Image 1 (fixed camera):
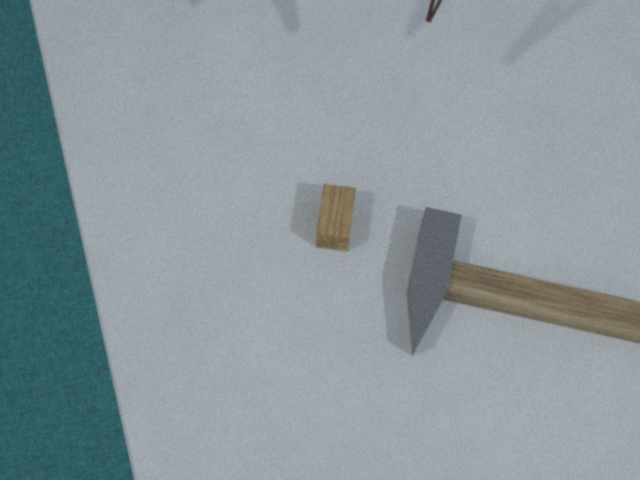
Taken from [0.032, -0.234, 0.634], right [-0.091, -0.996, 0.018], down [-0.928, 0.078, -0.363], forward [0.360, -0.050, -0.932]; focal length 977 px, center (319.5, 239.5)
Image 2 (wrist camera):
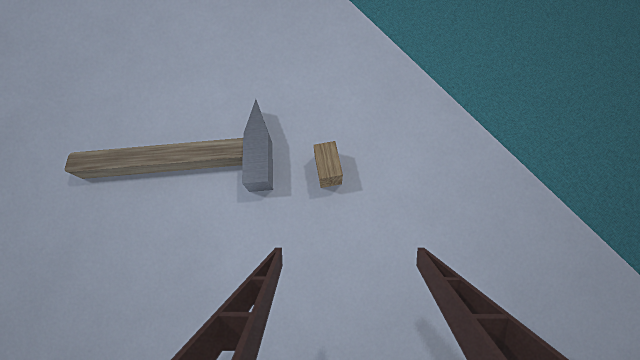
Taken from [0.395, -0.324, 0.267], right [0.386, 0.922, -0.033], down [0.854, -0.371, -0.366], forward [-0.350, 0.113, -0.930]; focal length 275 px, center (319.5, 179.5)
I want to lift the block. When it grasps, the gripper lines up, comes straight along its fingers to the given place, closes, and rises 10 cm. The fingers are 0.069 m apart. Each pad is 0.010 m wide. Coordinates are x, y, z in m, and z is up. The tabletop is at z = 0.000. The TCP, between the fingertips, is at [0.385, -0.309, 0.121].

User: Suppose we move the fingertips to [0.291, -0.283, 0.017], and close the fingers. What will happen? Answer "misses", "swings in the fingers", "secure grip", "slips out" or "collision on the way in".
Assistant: secure grip

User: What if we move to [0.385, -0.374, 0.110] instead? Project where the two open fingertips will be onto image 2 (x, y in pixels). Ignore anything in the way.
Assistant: [169, 308] and [300, 309]

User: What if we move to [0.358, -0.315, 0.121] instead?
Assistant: [255, 213] and [381, 213]

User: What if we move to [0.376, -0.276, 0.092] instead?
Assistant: [333, 227] and [442, 227]

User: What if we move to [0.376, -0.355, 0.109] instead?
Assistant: [202, 277] and [328, 277]

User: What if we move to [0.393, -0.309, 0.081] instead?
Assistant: [296, 275] and [405, 275]

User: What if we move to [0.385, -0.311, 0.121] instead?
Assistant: [278, 257] and [413, 258]

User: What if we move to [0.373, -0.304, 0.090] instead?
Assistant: [291, 240] and [400, 240]

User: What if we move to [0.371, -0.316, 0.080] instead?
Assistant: [275, 246] and [379, 246]
